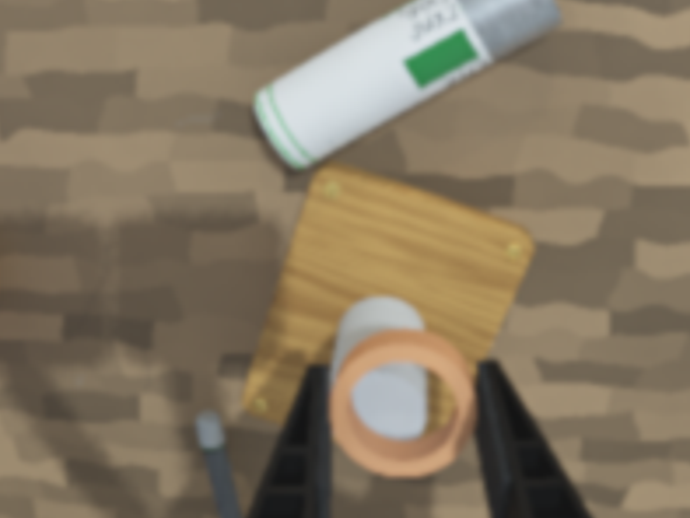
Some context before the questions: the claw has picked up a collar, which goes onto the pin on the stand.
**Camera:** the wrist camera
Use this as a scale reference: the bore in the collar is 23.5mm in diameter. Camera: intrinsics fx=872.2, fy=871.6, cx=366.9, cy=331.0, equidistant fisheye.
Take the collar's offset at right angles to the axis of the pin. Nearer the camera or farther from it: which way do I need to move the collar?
Farther from it.
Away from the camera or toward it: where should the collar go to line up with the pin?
Away from it
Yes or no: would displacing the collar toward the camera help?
No
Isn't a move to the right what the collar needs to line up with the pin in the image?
No
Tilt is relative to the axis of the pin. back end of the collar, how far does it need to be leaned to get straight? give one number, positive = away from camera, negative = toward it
+8°
